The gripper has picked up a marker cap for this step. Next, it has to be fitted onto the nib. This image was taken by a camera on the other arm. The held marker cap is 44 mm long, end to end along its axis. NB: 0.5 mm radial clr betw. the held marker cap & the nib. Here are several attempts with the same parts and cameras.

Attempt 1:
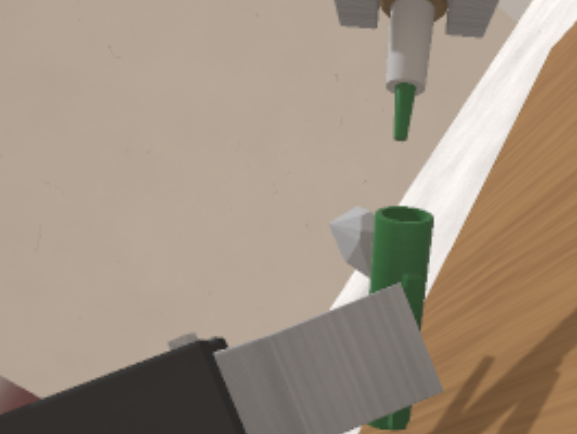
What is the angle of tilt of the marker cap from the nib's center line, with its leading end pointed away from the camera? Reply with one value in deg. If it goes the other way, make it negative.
-29.6
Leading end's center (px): [404, 214]

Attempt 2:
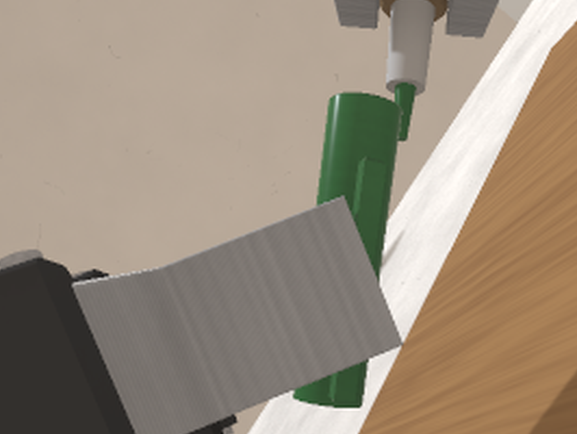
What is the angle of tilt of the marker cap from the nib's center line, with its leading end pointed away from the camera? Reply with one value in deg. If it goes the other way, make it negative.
-4.6
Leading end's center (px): [365, 105]

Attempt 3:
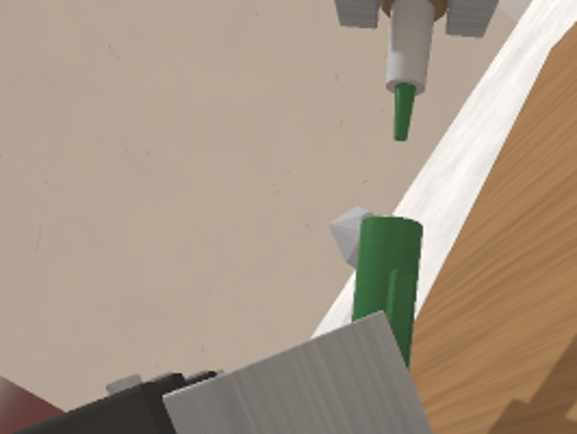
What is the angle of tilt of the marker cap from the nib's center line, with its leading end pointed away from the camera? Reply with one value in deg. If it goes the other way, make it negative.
0.0
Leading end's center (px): [392, 223]

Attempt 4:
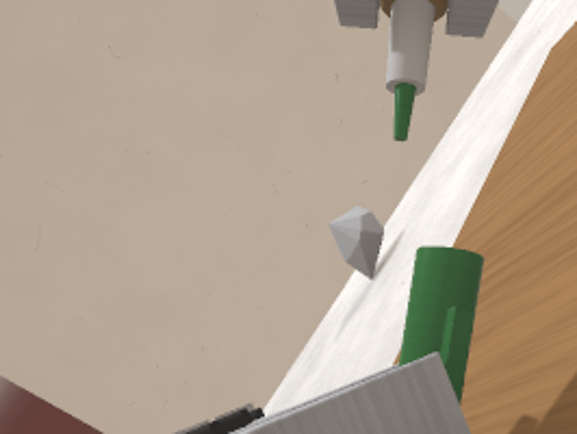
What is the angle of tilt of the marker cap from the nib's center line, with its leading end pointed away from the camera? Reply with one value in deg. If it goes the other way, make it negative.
-1.5
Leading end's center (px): [450, 252]

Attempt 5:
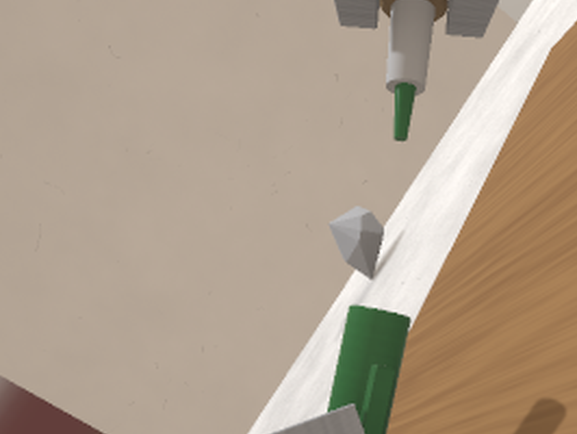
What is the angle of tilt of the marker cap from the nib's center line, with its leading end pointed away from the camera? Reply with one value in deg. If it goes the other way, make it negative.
-1.2
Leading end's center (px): [380, 311]

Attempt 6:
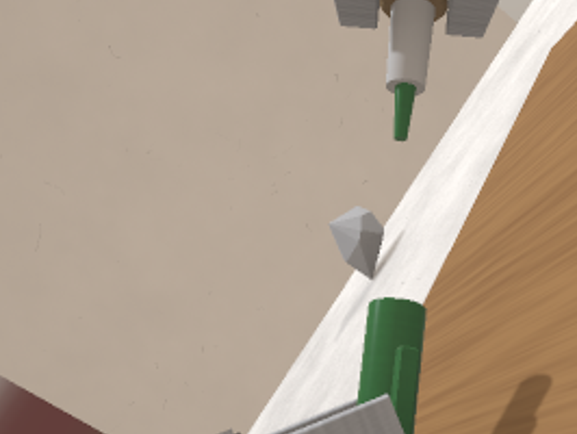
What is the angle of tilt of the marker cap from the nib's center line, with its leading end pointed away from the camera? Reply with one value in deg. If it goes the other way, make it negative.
10.6
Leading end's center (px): [397, 306]

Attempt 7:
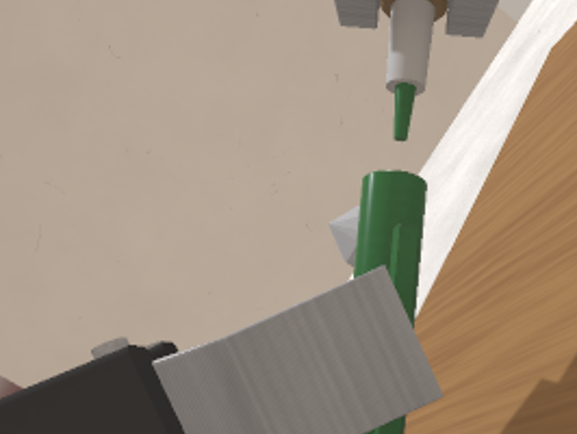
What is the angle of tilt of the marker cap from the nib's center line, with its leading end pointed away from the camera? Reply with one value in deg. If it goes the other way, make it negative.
3.7
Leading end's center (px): [394, 181]
